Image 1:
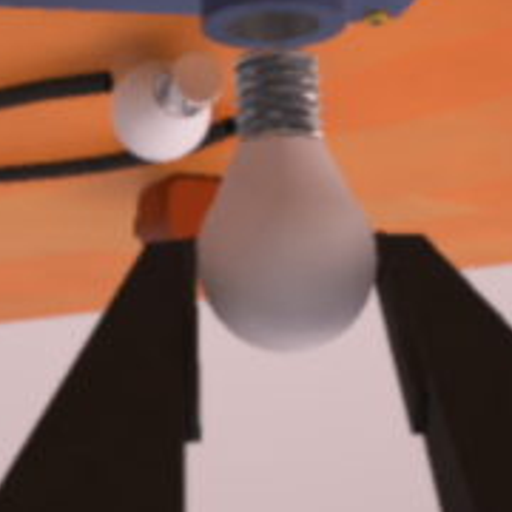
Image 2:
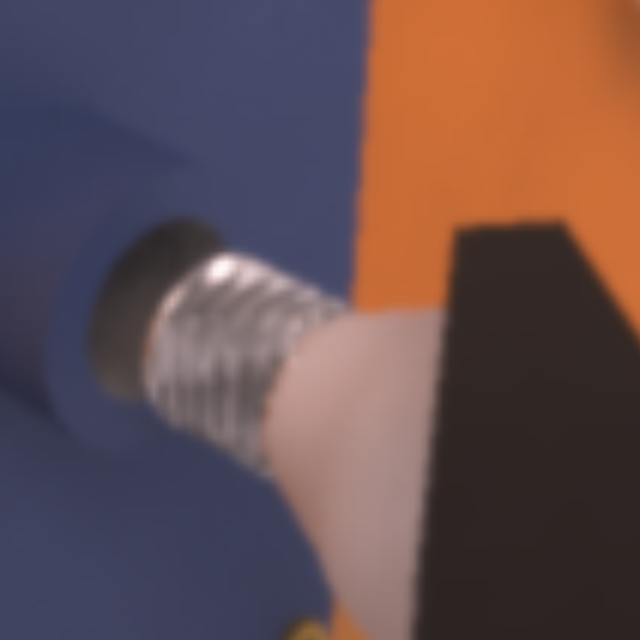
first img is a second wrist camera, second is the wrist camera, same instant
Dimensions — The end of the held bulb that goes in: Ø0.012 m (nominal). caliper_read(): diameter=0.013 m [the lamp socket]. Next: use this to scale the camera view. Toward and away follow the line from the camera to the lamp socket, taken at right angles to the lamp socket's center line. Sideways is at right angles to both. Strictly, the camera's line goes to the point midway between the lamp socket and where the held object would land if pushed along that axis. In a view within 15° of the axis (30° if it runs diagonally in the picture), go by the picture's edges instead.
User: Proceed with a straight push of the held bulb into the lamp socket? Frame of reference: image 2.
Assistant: Yes. It's lined up and straight, so slide it straight in.

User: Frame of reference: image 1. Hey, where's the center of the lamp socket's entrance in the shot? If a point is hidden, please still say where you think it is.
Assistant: (273, 27)

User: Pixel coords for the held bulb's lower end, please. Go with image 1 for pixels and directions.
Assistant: (275, 60)

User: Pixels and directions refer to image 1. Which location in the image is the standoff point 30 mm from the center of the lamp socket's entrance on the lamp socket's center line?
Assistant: (283, 251)

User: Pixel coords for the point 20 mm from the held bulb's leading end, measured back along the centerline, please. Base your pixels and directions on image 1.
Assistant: (283, 209)

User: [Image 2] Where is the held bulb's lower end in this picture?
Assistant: (206, 337)

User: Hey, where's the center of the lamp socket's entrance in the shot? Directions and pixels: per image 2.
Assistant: (161, 308)

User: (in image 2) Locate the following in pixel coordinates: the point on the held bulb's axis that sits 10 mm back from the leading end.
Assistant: (312, 393)

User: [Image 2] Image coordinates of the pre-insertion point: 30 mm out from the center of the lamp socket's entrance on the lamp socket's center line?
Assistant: (493, 489)

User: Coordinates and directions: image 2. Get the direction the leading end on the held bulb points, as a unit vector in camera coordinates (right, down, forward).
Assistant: [-0.73, -0.19, 0.66]

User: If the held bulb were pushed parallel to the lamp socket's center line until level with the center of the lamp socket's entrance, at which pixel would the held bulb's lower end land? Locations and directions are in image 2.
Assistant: (158, 310)

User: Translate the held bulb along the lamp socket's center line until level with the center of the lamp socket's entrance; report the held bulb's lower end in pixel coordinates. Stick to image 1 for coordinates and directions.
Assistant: (273, 26)
